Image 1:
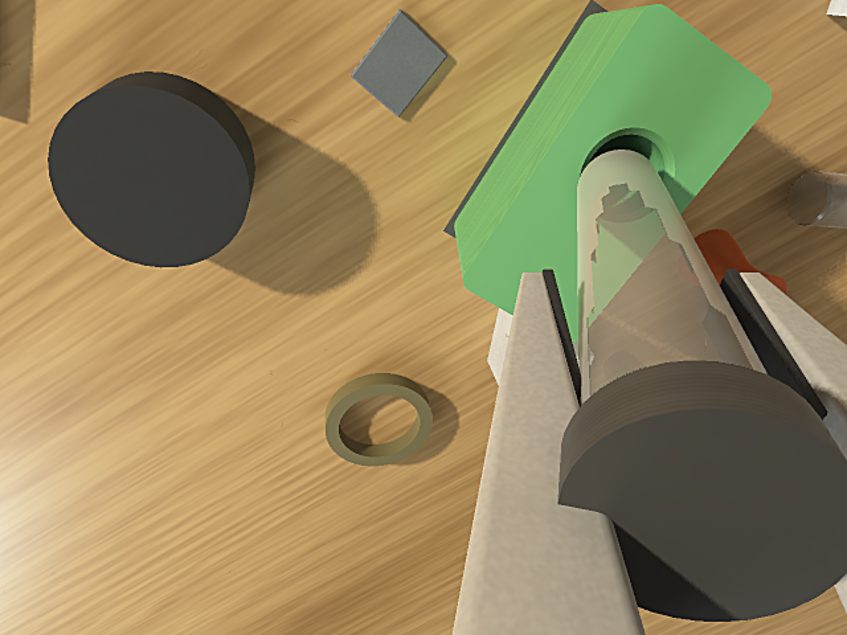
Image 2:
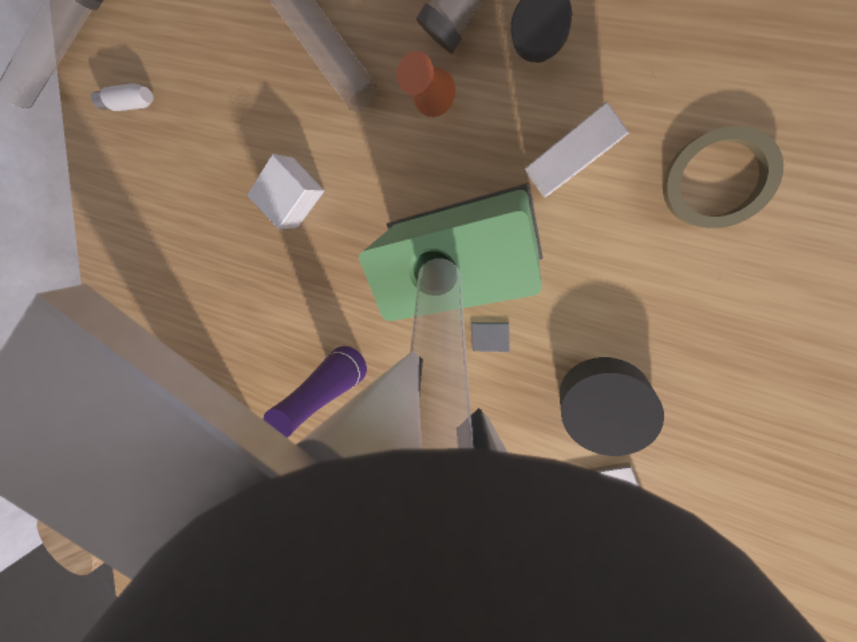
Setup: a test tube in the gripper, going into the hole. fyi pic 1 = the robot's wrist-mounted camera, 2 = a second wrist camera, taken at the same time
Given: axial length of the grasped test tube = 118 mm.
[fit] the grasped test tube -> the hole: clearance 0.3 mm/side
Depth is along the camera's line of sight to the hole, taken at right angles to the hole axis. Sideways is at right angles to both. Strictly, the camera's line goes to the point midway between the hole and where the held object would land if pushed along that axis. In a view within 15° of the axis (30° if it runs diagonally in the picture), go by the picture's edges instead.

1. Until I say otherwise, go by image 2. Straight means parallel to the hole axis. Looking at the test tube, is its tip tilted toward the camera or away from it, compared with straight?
toward

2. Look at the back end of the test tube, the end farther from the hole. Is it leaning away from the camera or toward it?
Away

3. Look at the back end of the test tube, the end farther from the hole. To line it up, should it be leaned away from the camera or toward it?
Toward it

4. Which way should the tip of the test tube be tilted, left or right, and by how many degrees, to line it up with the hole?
Right, 13.1 degrees

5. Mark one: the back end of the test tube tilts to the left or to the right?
right

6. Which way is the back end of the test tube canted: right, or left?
It's canted right.

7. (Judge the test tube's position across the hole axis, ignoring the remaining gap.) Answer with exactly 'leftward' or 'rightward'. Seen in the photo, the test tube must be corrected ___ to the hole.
leftward
